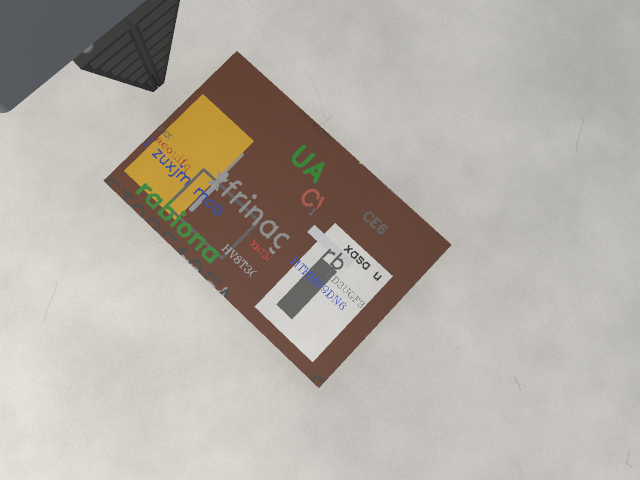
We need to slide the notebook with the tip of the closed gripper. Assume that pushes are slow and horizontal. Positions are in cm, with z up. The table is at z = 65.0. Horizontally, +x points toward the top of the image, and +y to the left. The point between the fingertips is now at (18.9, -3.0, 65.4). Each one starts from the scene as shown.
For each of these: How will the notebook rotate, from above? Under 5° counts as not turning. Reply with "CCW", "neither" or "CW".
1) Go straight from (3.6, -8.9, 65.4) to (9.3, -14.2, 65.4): CCW
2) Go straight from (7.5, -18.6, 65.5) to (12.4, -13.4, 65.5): CCW
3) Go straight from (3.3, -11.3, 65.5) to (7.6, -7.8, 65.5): neither
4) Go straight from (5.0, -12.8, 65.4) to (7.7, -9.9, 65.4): CW
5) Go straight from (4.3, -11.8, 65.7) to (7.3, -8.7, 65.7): CW
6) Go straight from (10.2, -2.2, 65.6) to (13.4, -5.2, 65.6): CW
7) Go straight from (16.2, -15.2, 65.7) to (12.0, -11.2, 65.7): CW
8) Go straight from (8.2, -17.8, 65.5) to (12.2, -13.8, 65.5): CCW
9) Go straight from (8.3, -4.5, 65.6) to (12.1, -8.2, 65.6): neither
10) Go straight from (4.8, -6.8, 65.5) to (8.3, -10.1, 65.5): CCW
